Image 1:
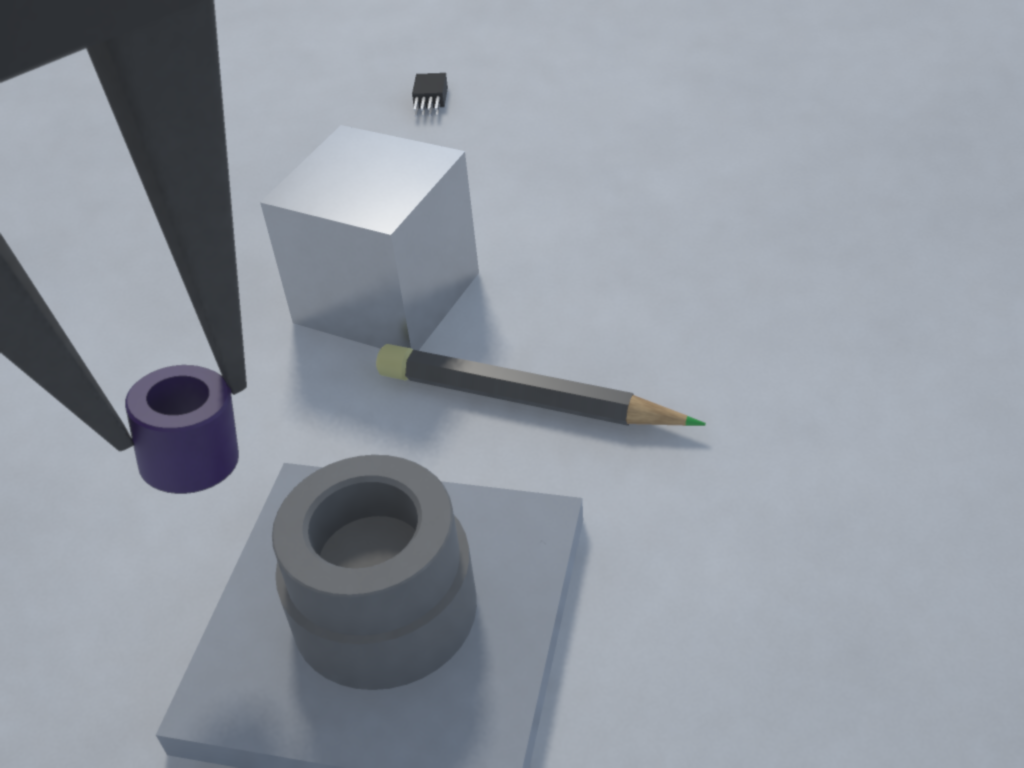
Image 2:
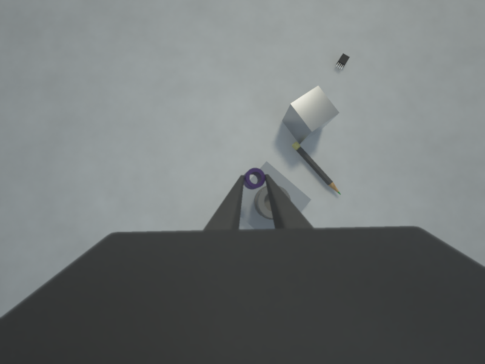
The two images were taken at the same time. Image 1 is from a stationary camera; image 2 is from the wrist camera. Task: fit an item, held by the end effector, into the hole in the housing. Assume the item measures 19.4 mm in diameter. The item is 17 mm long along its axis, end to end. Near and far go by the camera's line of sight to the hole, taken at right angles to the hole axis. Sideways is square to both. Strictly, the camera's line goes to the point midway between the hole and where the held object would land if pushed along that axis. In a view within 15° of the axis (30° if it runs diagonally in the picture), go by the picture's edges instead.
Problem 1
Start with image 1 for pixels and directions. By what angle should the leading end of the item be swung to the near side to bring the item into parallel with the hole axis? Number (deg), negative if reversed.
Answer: -1
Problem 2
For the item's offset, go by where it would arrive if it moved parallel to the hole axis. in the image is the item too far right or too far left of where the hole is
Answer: too far left
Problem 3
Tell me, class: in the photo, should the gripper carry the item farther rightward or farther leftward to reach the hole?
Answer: It should carry it farther rightward.
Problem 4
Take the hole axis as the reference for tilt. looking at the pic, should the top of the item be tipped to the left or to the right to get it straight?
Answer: left
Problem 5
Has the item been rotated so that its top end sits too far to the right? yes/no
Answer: yes
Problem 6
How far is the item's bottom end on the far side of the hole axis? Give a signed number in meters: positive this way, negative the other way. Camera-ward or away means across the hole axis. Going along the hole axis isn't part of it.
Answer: 0.0182
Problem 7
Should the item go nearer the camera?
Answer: Yes
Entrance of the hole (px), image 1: [362, 520]
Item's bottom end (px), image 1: [188, 458]
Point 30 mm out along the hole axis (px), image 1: [335, 415]
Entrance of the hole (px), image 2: [274, 201]
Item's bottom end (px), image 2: [251, 180]
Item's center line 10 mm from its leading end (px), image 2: [254, 178]
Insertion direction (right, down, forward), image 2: [-0.03, 0.12, 0.99]
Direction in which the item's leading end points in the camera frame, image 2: [-0.18, 0.12, 0.98]
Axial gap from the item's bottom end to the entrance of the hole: 0.0135 m
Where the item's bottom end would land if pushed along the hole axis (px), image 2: [250, 181]
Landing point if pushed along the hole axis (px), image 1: [206, 503]
